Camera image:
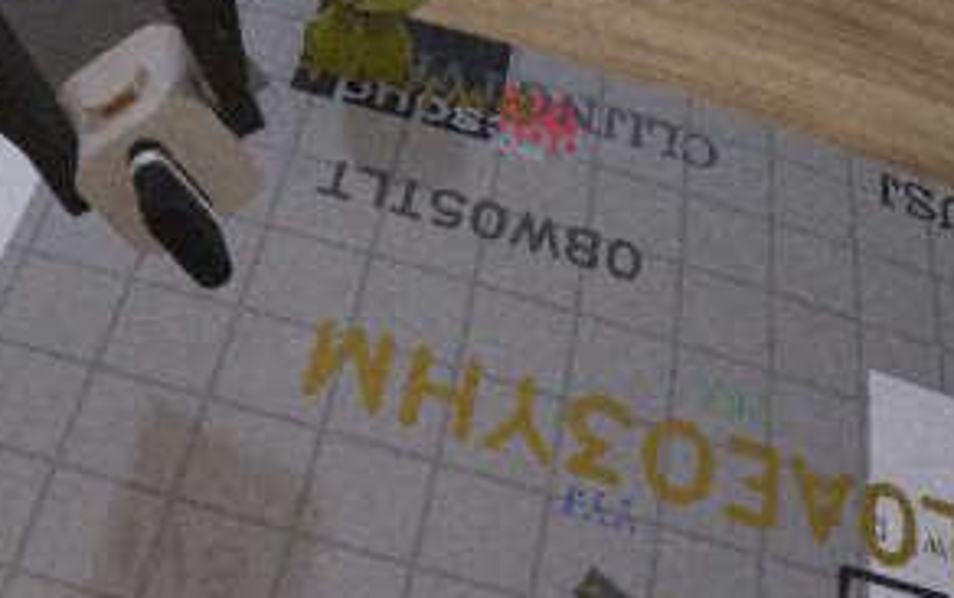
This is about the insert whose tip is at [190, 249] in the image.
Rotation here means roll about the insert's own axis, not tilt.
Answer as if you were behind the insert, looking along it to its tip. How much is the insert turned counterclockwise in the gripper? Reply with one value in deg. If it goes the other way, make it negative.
-9

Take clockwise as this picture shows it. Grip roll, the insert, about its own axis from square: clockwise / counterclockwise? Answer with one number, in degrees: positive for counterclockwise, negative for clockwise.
9
